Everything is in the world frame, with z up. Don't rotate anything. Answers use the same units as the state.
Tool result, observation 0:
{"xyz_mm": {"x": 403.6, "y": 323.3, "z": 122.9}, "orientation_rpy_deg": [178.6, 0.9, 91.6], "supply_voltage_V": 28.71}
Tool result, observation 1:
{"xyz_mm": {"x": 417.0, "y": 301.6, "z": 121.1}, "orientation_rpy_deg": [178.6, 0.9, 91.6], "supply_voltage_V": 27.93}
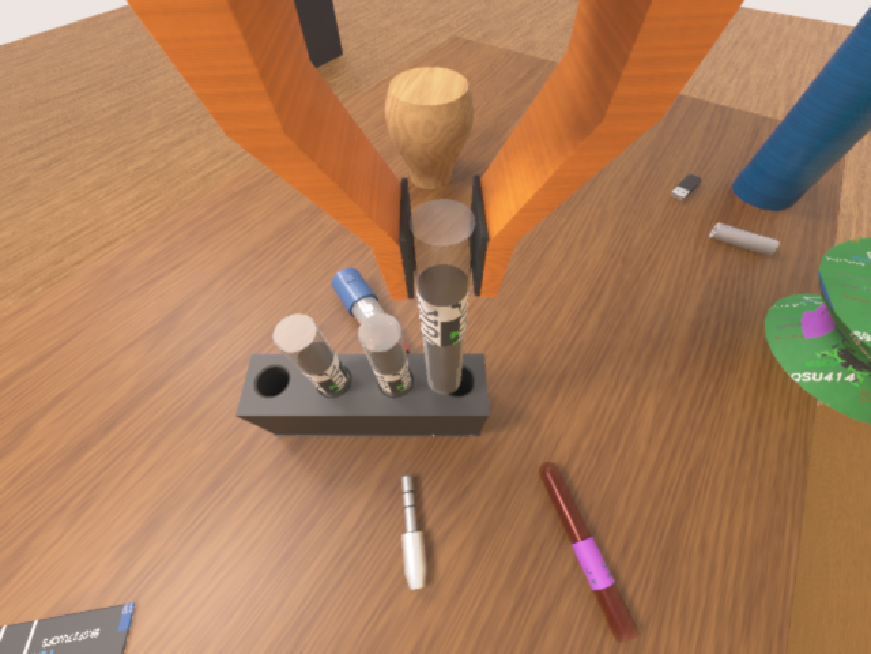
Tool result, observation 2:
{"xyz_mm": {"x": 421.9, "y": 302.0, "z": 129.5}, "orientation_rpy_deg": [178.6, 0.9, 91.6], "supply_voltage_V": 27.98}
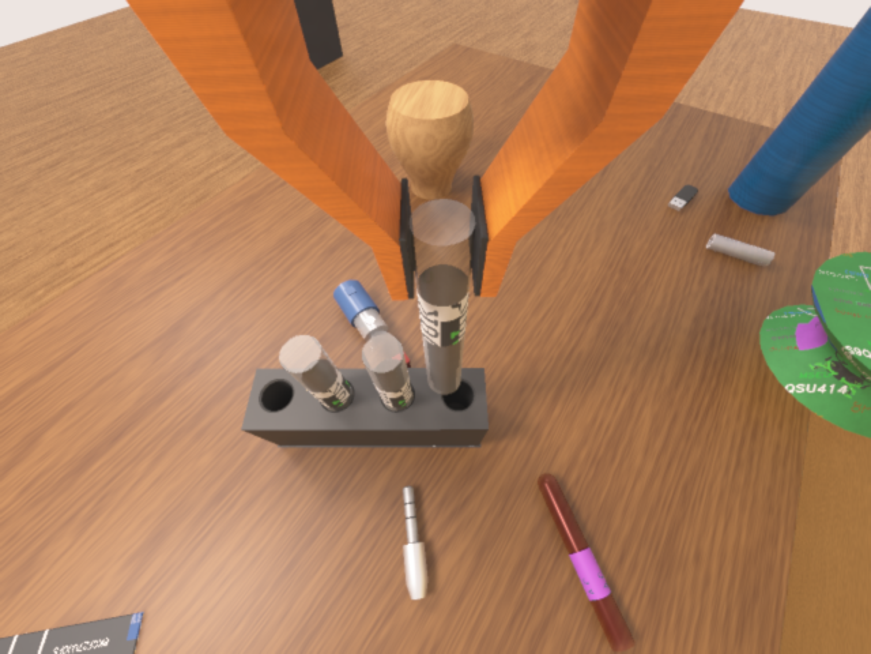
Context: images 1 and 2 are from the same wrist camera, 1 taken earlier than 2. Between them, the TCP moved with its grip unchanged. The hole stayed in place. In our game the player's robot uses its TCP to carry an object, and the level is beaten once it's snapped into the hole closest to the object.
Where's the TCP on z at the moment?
129.5 mm
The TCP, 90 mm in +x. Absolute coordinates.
{"x": 511.9, "y": 302.0, "z": 129.5}
